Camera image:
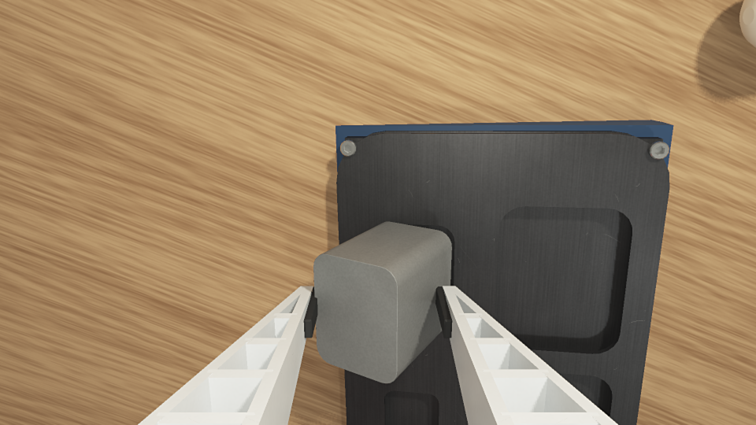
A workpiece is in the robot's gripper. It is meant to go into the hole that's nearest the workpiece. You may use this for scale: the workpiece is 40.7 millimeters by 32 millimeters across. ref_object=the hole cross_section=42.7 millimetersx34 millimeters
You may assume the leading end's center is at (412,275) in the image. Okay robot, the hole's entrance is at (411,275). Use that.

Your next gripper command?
Tilt the workpiece's back end 21° to the right and 5° nearer to the camera, pivoting on its leading end. Move the workpiece 2.7 mm further from the camera. Then slide it straight in.

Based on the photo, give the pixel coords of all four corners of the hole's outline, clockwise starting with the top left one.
(368,223), (455,225), (452,325), (370,320)

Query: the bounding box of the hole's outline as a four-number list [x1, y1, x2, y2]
[368, 223, 455, 325]

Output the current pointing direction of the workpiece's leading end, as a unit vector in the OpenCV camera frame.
[0.52, -0.24, 0.82]

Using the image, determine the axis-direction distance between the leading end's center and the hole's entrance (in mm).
6.1

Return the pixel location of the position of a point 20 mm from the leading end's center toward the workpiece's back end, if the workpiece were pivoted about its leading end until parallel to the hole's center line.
(406,297)

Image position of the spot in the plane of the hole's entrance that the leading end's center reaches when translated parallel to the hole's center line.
(414,269)
